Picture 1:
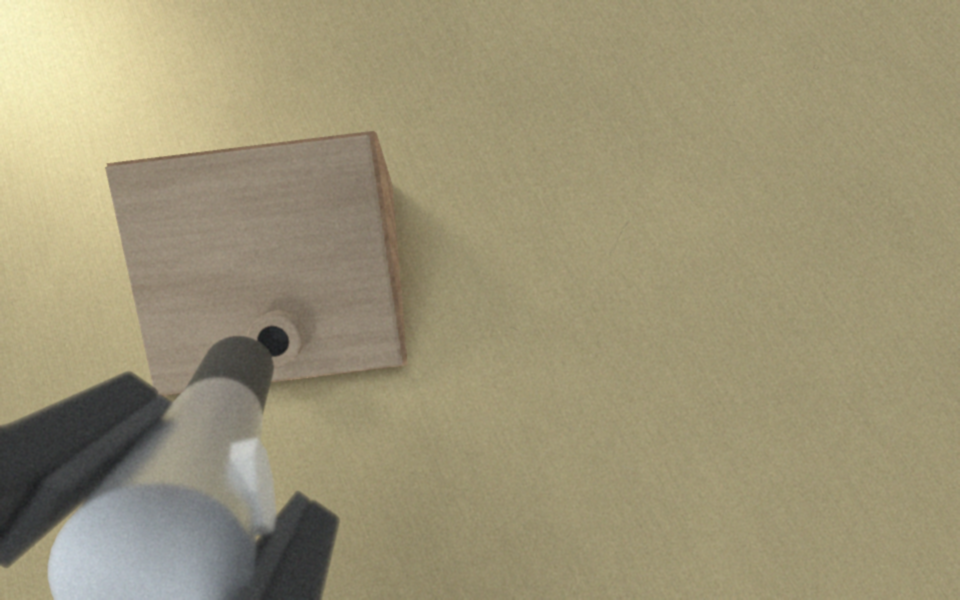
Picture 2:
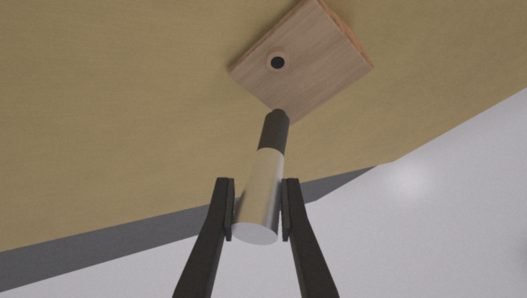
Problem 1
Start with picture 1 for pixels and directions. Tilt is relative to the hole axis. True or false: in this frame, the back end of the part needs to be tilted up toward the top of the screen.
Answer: True
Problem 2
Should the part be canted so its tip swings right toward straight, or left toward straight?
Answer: Right
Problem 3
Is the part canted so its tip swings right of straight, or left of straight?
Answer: Left
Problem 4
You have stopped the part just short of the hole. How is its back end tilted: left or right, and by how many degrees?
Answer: Right, 11°
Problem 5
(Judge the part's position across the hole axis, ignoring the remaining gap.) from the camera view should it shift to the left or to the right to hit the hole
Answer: to the left
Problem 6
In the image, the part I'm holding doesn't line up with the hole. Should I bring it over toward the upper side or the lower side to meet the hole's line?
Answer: lower
